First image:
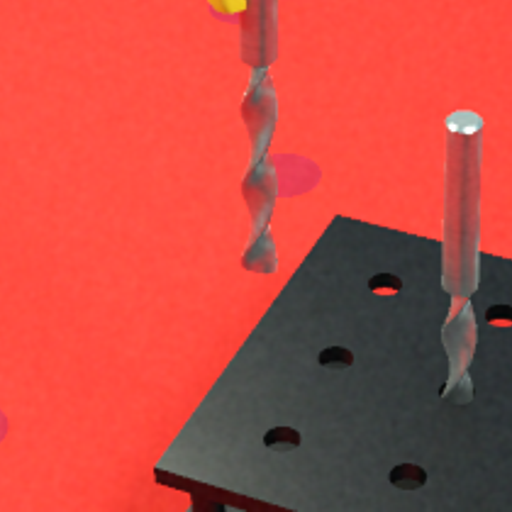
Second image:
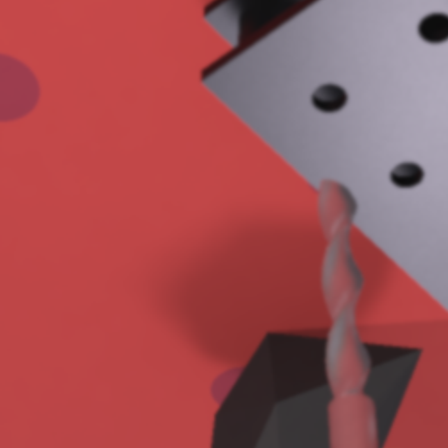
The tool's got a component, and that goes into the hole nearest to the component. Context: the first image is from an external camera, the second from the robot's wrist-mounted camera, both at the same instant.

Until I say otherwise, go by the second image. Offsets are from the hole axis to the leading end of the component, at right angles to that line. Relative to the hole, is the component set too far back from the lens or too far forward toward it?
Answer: Too far forward toward the lens, 5.7 mm.

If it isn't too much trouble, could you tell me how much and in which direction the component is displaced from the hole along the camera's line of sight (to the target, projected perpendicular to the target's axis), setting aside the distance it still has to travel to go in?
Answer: 5.7 mm toward the camera

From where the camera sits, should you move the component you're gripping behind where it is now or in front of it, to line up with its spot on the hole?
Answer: Behind

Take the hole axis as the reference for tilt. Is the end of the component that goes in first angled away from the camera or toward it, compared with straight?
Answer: toward

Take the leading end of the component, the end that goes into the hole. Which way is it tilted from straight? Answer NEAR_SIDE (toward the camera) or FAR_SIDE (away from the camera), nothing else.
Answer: NEAR_SIDE
